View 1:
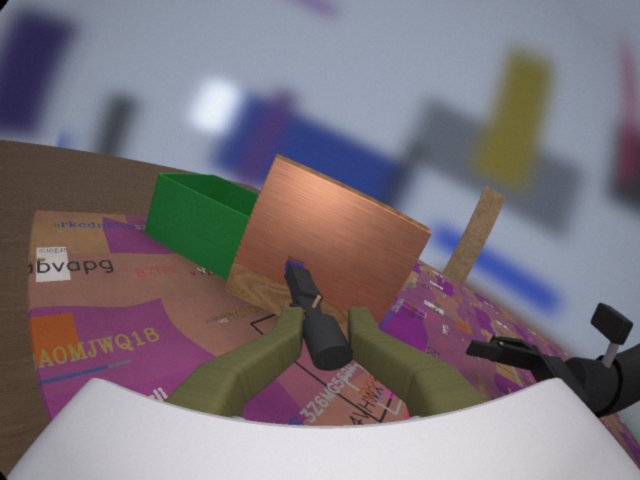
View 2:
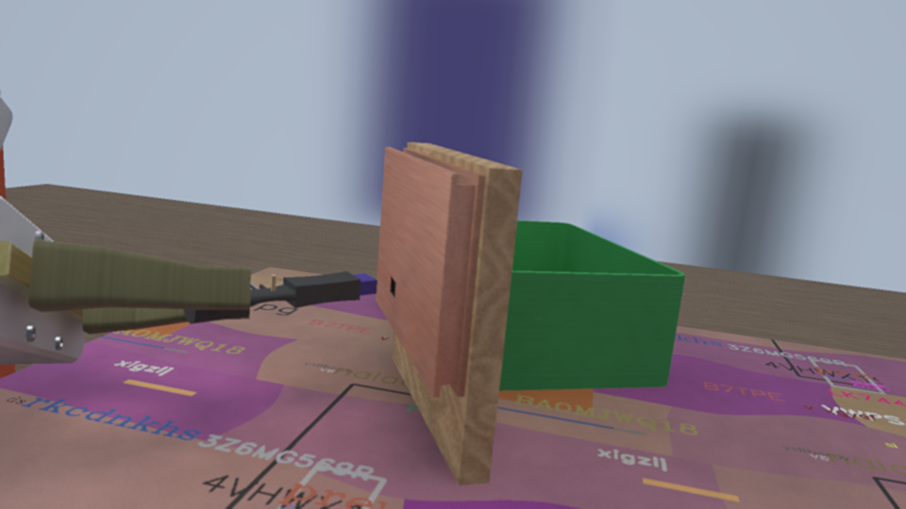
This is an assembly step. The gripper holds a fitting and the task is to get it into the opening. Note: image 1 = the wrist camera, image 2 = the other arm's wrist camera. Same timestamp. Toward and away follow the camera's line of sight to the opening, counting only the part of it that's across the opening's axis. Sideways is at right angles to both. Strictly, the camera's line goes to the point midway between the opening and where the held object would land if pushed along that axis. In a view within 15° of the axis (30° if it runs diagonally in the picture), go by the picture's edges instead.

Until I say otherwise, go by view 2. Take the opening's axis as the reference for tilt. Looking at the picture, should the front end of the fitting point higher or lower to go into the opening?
lower

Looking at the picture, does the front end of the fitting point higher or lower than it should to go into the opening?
higher

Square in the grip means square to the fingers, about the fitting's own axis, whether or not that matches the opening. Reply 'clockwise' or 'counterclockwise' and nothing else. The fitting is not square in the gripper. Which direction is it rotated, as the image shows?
clockwise

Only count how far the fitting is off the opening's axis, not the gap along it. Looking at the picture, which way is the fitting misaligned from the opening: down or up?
Up

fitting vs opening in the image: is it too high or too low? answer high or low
high

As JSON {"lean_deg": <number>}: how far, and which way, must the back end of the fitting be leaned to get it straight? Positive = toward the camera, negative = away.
{"lean_deg": -19}
